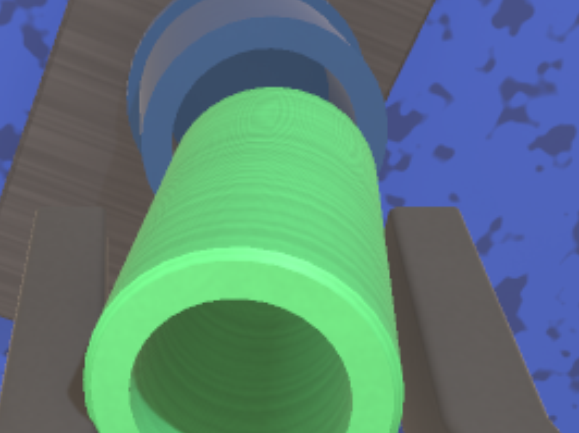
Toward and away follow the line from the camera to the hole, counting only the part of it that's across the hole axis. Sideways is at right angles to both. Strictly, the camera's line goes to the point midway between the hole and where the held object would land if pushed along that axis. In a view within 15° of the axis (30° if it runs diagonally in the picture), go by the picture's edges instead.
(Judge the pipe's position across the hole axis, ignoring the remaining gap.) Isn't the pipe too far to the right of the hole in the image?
No
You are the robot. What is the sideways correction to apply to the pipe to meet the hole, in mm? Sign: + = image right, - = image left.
+1.4 mm
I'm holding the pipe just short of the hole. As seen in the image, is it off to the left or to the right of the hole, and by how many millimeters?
To the left, 1.4 mm
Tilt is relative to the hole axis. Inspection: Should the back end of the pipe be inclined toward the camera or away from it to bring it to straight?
The back end should be inclined 4° away from the camera.
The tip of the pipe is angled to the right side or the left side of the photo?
It is angled to the right side.
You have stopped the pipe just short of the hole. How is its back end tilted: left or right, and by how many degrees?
Left, 9°
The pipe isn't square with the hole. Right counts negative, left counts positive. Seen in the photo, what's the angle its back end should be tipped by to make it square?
-9°
